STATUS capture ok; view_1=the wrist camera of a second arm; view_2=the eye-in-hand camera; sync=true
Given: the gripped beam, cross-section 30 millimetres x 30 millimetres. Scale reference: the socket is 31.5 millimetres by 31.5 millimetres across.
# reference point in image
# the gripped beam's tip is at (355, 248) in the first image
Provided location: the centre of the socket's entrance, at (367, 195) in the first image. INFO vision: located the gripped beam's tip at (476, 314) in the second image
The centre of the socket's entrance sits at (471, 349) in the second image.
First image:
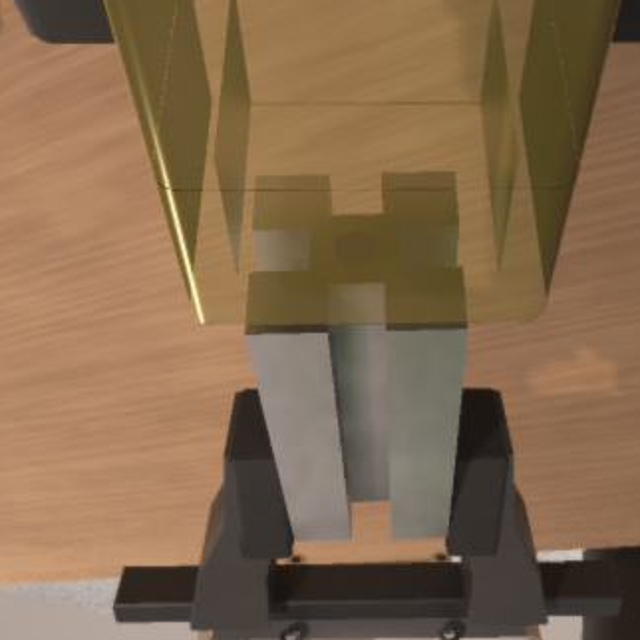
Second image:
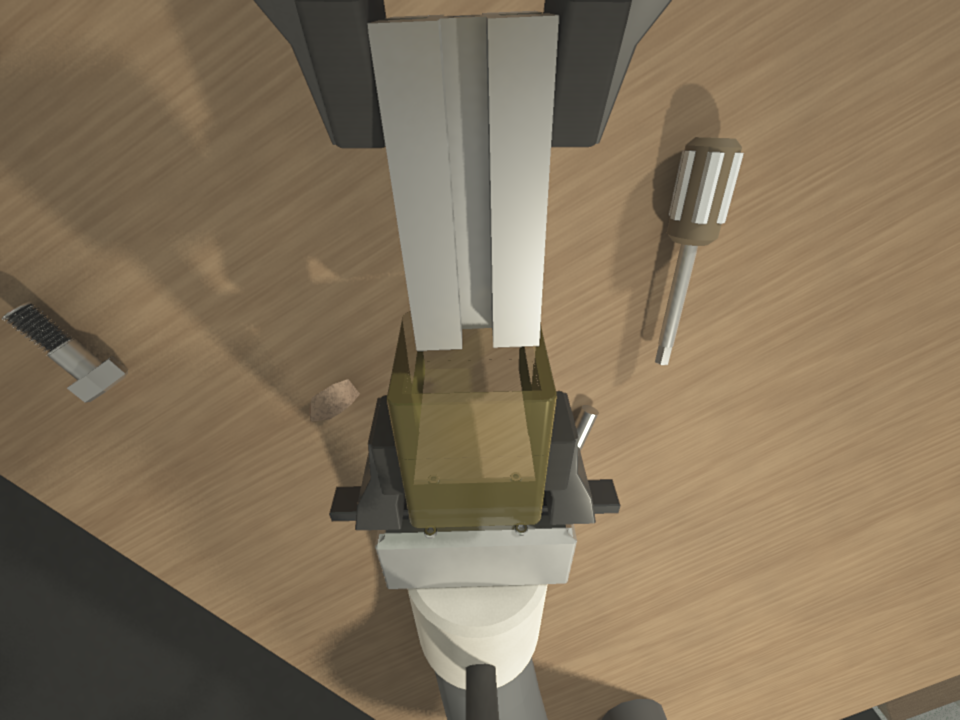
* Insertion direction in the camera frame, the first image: [0.02, -0.49, -0.87]

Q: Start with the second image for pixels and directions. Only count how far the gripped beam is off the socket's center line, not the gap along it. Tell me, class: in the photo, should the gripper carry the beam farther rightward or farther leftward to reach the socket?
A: It should carry it farther leftward.

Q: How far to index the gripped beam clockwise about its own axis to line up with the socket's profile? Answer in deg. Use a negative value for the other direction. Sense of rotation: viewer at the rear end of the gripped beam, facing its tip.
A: 0
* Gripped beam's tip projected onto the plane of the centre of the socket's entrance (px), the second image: (477, 346)
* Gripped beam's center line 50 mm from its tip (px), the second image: (467, 106)
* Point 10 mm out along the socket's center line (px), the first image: (368, 250)
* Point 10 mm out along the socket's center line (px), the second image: (470, 320)
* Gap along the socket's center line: 11 mm

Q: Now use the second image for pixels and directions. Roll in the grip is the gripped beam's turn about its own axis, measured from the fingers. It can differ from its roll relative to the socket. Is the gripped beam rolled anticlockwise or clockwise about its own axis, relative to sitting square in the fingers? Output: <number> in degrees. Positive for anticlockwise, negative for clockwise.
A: 0
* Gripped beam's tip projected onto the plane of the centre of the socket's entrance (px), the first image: (354, 188)

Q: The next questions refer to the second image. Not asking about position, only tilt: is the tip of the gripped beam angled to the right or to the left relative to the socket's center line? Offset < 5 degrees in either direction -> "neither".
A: neither

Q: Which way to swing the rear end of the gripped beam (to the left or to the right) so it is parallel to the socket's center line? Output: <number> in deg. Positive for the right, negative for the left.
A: 1

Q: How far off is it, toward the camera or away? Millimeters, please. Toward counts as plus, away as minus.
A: -1 mm

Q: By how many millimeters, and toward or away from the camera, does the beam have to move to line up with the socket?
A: 1 mm toward the camera.

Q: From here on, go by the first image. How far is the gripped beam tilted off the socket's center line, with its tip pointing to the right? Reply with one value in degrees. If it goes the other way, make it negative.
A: -1
